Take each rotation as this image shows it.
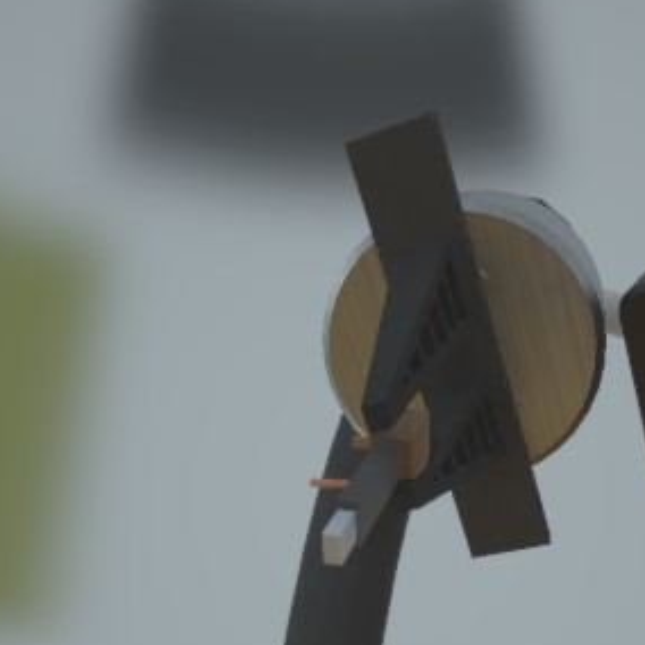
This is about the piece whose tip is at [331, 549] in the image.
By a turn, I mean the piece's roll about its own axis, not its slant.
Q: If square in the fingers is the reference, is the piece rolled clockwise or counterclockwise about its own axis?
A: Clockwise
